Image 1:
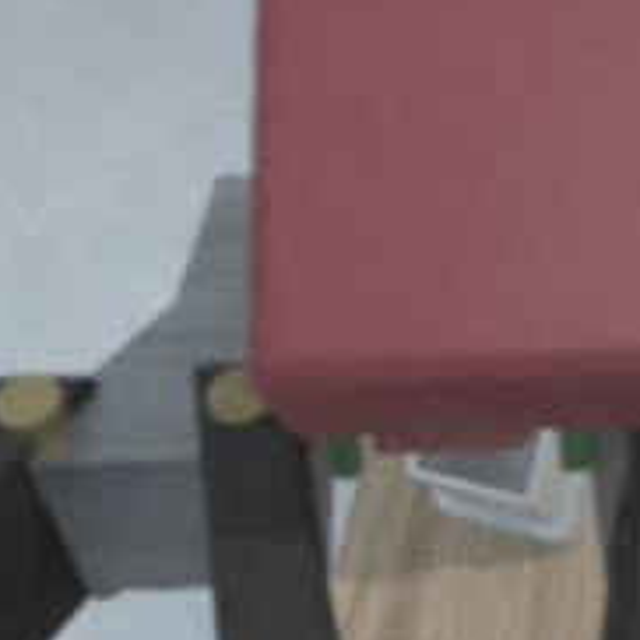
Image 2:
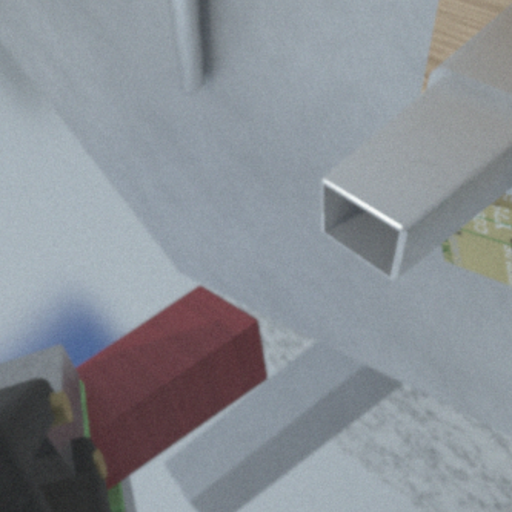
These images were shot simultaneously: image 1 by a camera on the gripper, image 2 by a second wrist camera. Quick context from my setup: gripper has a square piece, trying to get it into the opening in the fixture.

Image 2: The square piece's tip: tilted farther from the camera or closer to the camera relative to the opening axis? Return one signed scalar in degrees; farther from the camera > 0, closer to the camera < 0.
14
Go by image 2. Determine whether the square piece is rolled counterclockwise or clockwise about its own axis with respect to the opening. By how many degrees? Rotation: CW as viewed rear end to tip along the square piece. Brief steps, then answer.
Across its tip, its midline runs from (210, 313) to (263, 348)
Matched to the opening, that would run from (209, 306) to (263, 355)
So it's rolled about 17° counterclockwise
Final answer: 17° counterclockwise
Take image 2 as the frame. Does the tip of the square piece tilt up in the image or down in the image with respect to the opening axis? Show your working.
Tip at (235, 330)
30 mm back along its center line: (120, 408)
If it were straight, that would be at (126, 419)
The difference has a component of 11.9 px up in the image
At about 4.75 px/mm, that's 11.9 / 4.75 = 2.5 mm
Its rear end leans asin(2.5 / 30) = 5° that way, so its tip points down in the image
Final answer: Down
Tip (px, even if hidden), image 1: (444, 381)
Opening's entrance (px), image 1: (483, 423)
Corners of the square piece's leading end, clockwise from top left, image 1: (379, 319), (504, 315), (511, 446), (381, 450)
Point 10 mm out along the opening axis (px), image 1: (470, 411)
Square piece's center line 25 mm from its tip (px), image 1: (451, 351)
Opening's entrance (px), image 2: (357, 231)
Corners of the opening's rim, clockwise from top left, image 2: (323, 184), (399, 231), (390, 277), (324, 232)
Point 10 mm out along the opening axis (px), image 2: (318, 264)
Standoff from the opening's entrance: 31.4 mm
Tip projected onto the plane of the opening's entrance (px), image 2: (357, 229)
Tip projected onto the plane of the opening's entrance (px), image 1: (489, 424)
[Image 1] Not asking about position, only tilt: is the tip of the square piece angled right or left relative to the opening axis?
Left
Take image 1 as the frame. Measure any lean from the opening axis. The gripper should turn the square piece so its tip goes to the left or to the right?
So the tip goes to the right.
